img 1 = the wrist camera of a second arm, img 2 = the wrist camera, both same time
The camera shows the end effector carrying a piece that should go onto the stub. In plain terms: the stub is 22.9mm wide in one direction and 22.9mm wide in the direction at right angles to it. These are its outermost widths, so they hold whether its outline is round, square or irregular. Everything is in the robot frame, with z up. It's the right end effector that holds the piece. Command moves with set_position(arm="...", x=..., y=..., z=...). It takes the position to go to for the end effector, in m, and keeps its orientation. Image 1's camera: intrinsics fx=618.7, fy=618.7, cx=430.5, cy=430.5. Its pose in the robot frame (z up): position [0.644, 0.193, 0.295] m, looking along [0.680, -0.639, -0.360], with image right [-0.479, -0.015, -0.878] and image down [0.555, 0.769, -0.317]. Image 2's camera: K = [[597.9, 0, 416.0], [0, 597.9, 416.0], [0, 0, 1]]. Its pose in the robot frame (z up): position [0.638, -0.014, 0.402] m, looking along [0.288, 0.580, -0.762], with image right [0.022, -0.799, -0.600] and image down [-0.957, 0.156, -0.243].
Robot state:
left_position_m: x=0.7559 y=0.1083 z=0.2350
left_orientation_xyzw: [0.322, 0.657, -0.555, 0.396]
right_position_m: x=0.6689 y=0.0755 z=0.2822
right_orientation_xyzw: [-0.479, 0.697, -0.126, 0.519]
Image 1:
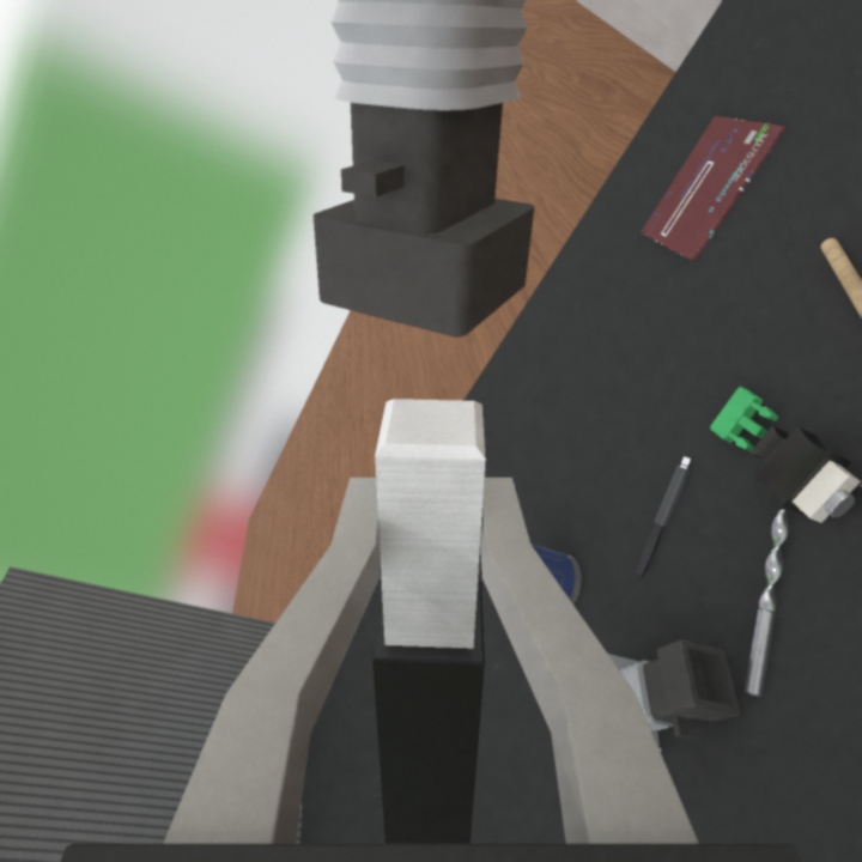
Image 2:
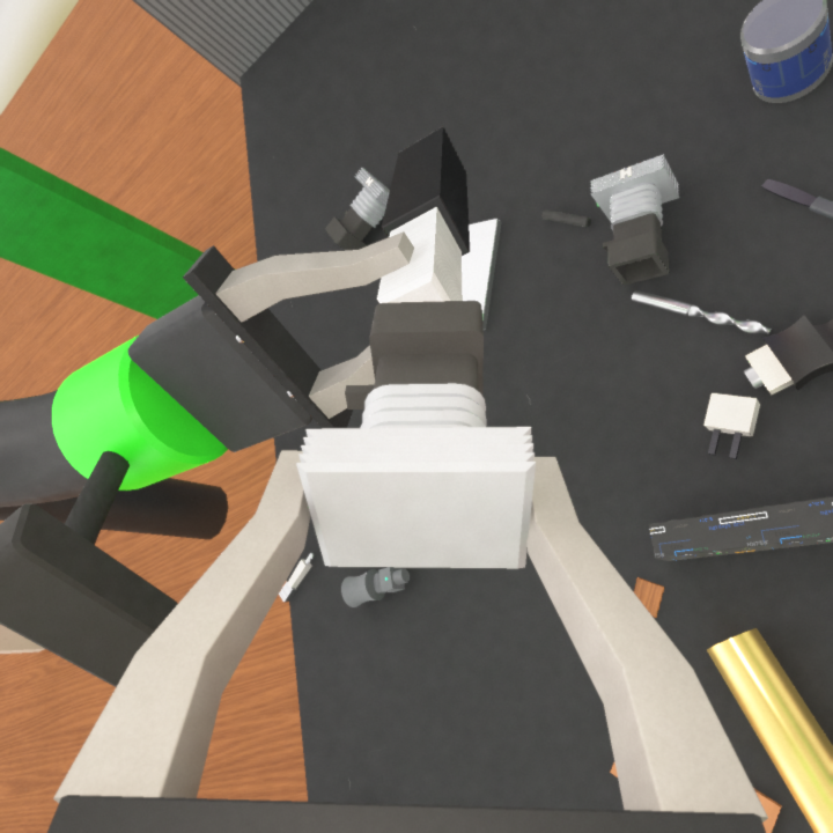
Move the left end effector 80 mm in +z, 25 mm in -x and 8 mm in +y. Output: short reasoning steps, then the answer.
Now at x=0.7559 y=0.1083 z=0.2350
Move by x=-0.0250 y=0.0080 z=0.0800
x: 0.7559 - 0.0250 = 0.7309
y: 0.1083 + 0.0080 = 0.1163
z: 0.2350 + 0.0800 = 0.3150
=> set_position(arm="left", x=0.7309, y=0.1163, z=0.3150)
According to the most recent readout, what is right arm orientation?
[-0.479, 0.697, -0.126, 0.519]
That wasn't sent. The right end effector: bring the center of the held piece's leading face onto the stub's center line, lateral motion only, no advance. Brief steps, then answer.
Now at x=0.6689 y=0.0755 z=0.2822
Move by x=-0.0023 y=0.0057 z=-0.0004
x: 0.6689 - 0.0023 = 0.6666
y: 0.0755 + 0.0057 = 0.0812
z: 0.2822 - 0.0004 = 0.2818
=> set_position(arm="right", x=0.6666, y=0.0812, z=0.2818)
